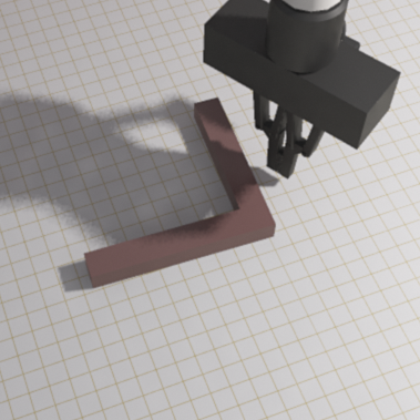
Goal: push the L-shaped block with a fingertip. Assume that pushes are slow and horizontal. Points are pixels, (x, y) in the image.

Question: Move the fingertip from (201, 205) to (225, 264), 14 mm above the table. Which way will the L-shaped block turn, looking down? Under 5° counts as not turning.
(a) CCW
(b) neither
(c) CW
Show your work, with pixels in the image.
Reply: In the image, it goes mostly down.
The center of mass is at (201, 205).
The push's line passes through the center of mass.
Pushing down, through the center of mass, slides it with almost no turn.
Answer: b
